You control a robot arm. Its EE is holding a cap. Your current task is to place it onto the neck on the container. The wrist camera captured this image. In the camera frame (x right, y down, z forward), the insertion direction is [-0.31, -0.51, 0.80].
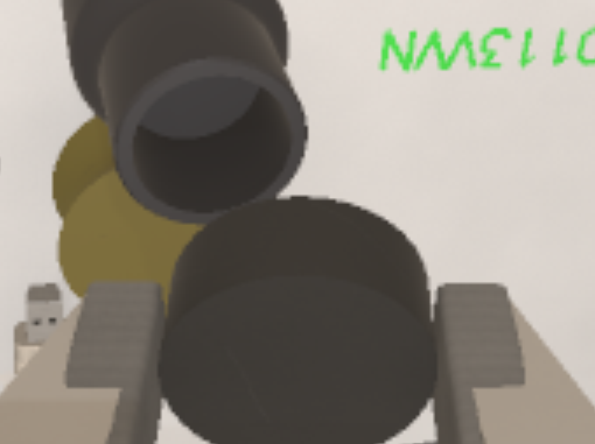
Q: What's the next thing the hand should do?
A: Tilt the cap's tail end 15 deg to the right, pivoting on its leading end. Move the cap 3.9 mm to the left and 8.9 mm nearer to the camera. Then slide it straight on.
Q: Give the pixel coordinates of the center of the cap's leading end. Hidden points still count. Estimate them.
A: [301, 293]
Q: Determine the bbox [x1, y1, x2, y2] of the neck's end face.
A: [117, 63, 304, 223]
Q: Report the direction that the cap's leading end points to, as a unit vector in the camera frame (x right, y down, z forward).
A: [-0.06, -0.60, 0.80]
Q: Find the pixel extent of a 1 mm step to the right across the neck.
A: 8.3
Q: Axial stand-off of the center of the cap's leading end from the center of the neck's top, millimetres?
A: 20.7 mm
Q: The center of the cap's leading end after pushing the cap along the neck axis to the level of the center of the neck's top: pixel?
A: [263, 192]
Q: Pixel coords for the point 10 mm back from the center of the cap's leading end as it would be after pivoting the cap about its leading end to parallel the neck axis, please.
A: [323, 352]
